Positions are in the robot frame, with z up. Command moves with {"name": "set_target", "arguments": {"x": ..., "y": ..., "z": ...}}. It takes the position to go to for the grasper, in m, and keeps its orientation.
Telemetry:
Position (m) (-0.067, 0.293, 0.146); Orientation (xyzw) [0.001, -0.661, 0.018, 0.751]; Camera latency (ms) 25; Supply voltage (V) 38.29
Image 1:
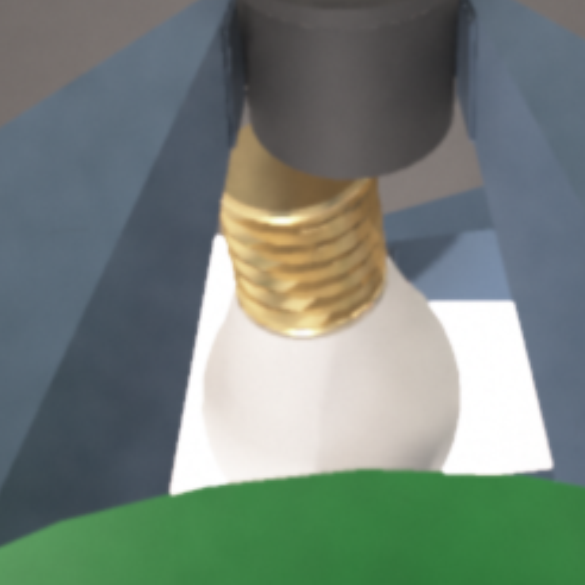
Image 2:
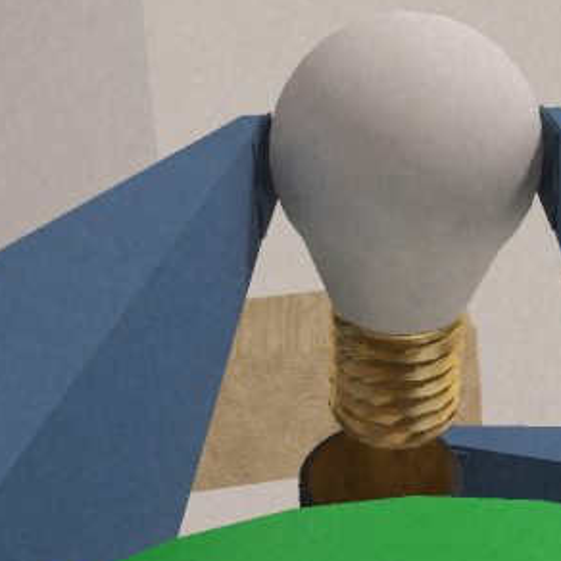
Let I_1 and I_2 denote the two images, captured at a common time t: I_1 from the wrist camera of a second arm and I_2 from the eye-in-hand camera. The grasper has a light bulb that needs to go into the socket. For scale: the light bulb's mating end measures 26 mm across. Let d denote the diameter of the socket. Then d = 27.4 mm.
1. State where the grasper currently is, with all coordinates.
(-0.067, 0.293, 0.146)

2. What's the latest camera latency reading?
25 ms

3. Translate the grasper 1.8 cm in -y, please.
{"name": "set_target", "arguments": {"x": -0.067, "y": 0.275, "z": 0.146}}
